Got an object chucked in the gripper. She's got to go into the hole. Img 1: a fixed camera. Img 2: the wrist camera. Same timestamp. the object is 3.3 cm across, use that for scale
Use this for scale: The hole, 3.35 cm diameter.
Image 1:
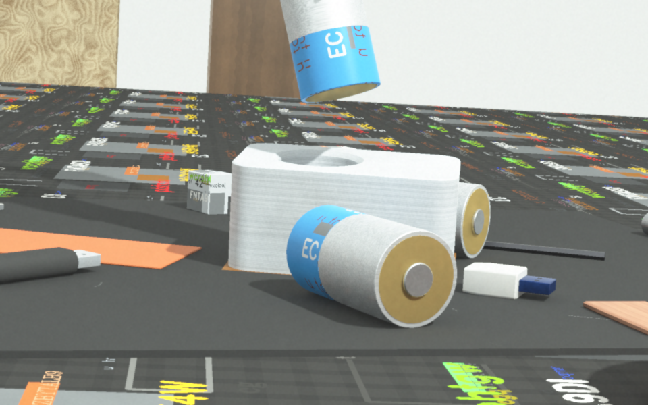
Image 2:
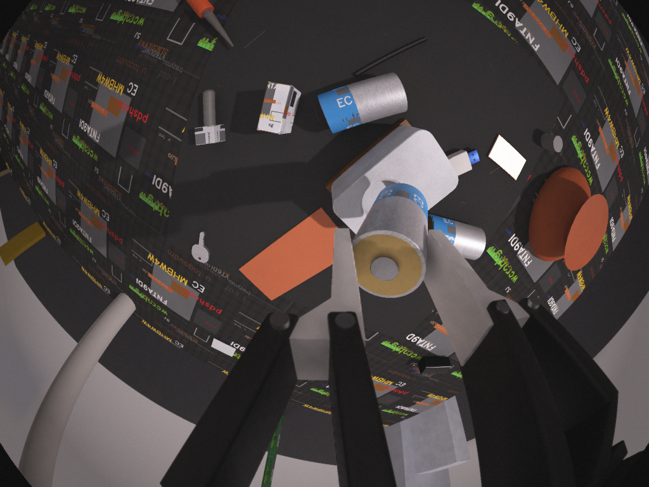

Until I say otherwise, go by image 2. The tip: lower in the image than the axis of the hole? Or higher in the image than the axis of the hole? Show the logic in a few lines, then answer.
Tip at [401, 208], hole at [385, 203]
Gap along the axis ≈ 26.7 mm
Pushed straight in, it lands at [390, 193]
Its miss has a component of 9.9 px toward the top of the picture
Scale that way ≈ 1.31 px/mm
Offset = 9.9 / 1.31 = 7.6 mm
Final answer: Higher

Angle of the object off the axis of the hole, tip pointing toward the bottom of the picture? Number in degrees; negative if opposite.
-1

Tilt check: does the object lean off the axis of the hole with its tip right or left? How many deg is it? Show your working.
Tip at [401, 208]
50 mm back along its center line: [389, 252]
If it were straight, that would be at [431, 255]
The difference has a component of 39.4 px left
At about 2.12 px/mm, that's 39.4 / 2.12 = 18.6 mm
Its rear end leans asin(18.6 / 50) = 22° that way, so its tip points right
Final answer: Right, 22°
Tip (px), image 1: [341, 93]
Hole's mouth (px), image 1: [318, 157]
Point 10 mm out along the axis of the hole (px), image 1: [319, 133]
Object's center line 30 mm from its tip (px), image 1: [326, 21]
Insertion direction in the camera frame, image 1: [-0.05, 0.98, 0.21]
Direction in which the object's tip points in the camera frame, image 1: [0.21, 0.98, -0.07]
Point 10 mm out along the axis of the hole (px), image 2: [388, 208]
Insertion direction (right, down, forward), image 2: [0.01, -0.53, 0.85]
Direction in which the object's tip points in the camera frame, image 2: [0.38, -0.50, 0.78]
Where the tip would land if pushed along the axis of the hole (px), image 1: [337, 157]
